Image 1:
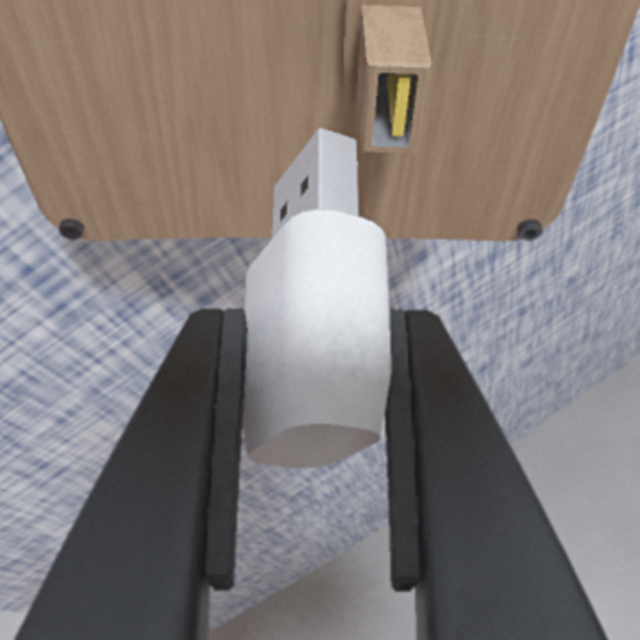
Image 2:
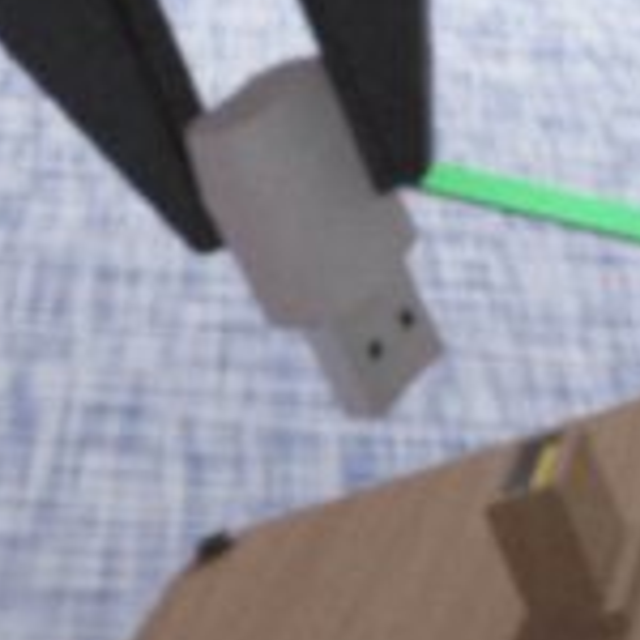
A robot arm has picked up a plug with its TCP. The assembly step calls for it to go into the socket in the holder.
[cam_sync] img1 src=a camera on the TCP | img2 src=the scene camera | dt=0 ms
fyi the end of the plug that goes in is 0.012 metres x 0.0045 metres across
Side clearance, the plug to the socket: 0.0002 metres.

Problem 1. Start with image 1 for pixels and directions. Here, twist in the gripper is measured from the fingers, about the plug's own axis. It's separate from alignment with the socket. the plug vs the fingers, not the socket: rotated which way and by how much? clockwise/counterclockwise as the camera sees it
clockwise, 26.1°

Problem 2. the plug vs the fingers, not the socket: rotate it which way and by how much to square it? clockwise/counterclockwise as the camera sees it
counterclockwise, 26.1°

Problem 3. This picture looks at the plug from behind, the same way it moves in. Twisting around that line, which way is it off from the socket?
Clockwise.

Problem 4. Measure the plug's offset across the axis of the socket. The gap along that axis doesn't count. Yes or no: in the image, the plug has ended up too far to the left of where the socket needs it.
Yes

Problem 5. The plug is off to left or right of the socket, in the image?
Left

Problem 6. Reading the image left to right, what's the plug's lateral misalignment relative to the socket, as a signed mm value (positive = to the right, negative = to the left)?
-10 mm

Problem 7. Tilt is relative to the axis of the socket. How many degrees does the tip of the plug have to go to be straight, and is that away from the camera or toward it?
6.8°, away from the camera

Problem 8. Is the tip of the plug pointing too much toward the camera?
Yes

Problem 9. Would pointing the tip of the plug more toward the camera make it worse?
Yes

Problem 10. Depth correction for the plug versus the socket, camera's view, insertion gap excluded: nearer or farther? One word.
farther

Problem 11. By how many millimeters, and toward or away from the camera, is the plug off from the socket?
2 mm toward the camera.

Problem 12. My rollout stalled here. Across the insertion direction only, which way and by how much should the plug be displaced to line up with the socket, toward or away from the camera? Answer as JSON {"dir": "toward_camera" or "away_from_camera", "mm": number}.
{"dir": "away_from_camera", "mm": 2}
